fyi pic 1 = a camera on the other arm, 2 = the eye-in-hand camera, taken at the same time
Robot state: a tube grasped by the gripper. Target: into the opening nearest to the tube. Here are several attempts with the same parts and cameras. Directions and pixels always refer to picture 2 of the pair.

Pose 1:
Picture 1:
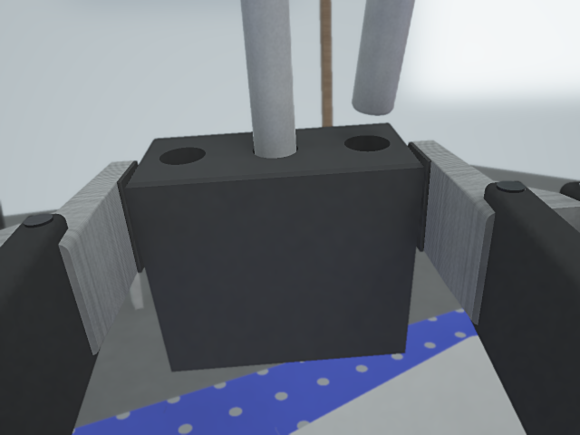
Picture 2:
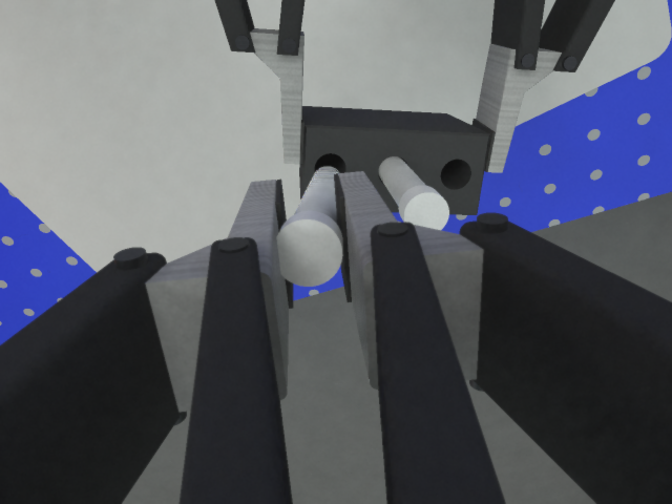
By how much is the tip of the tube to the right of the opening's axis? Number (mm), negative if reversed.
-1.6

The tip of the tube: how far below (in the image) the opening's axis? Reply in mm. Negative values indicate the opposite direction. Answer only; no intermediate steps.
2.3

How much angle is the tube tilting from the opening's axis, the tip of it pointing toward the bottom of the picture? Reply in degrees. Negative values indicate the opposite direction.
6
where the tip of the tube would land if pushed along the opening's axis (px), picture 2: (326, 175)

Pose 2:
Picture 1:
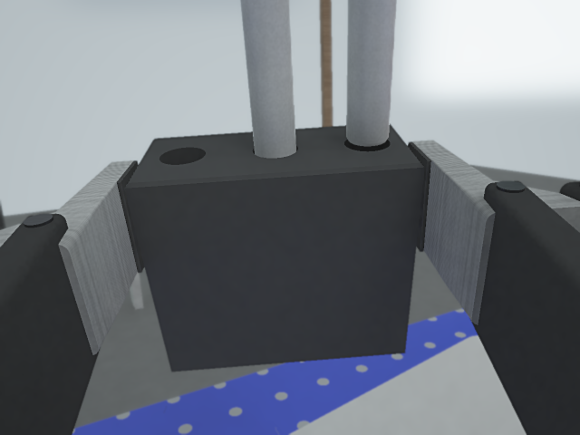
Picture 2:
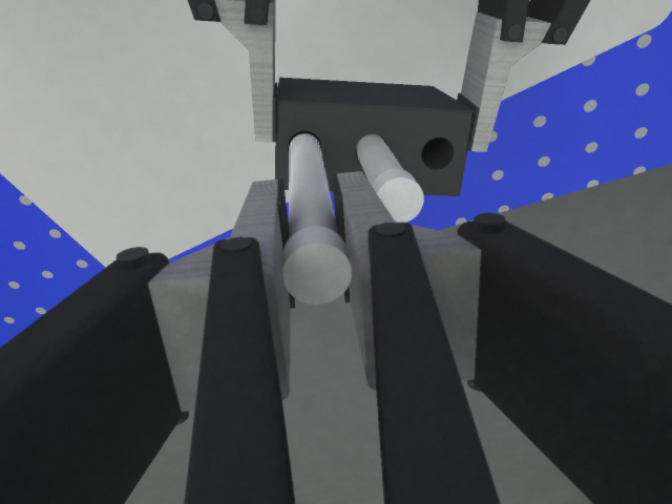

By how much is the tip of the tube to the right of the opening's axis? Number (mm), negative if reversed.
0.0

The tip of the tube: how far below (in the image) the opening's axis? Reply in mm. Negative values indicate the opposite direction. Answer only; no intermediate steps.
0.0

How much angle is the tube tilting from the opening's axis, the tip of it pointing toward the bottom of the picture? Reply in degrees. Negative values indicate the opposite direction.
0
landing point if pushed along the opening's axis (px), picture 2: (304, 147)

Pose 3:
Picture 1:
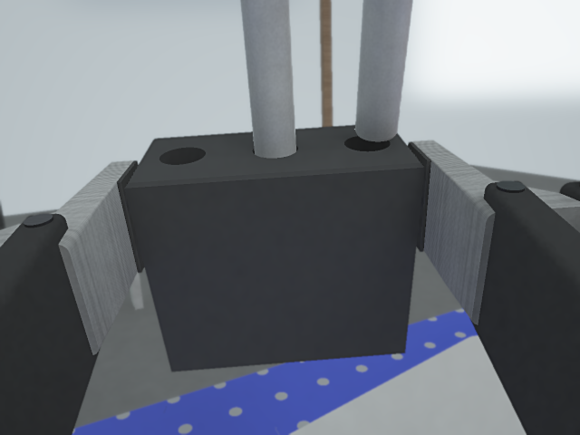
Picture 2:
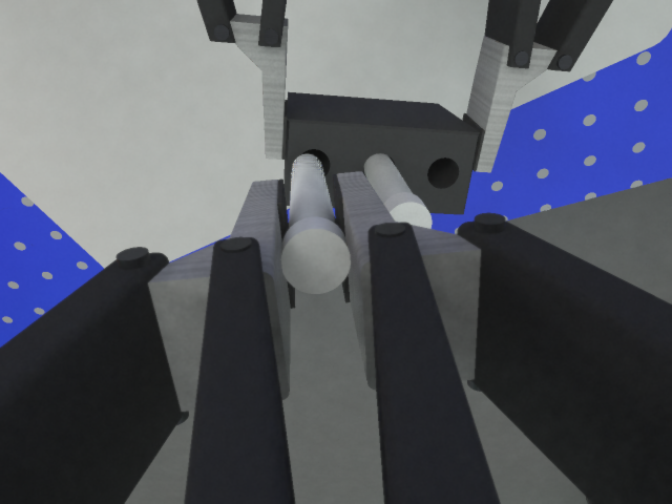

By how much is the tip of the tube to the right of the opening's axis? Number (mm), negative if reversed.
-2.4

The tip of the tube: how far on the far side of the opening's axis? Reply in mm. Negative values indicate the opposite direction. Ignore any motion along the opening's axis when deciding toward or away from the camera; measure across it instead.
0.3

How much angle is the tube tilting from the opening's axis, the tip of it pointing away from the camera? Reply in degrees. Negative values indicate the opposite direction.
6
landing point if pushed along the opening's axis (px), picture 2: (306, 167)

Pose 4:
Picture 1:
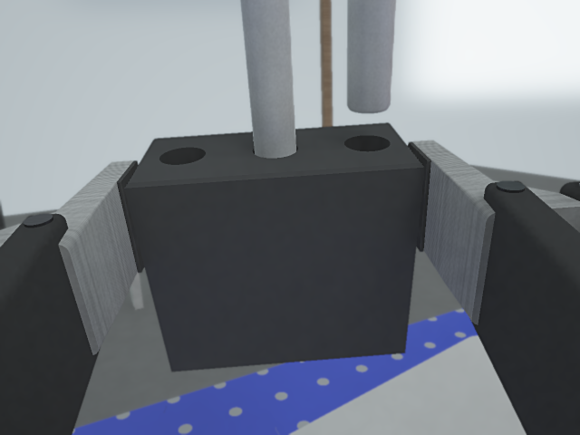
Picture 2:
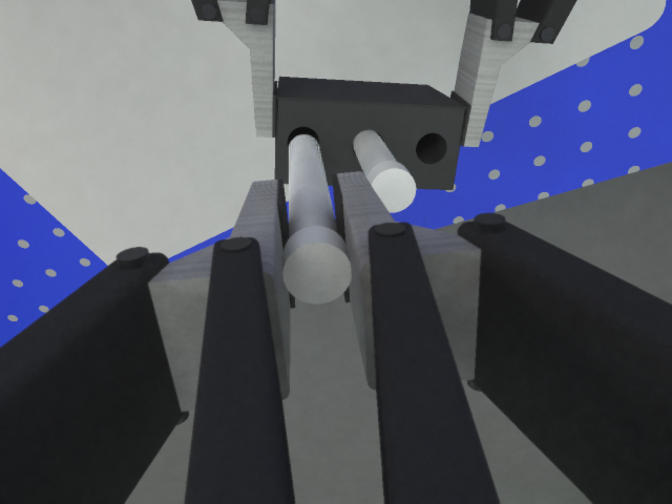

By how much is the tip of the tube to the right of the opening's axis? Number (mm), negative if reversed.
0.0

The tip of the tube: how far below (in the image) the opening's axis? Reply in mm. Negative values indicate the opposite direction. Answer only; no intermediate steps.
0.1

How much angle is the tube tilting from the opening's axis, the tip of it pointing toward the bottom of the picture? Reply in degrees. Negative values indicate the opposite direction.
0
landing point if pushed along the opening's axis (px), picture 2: (303, 143)
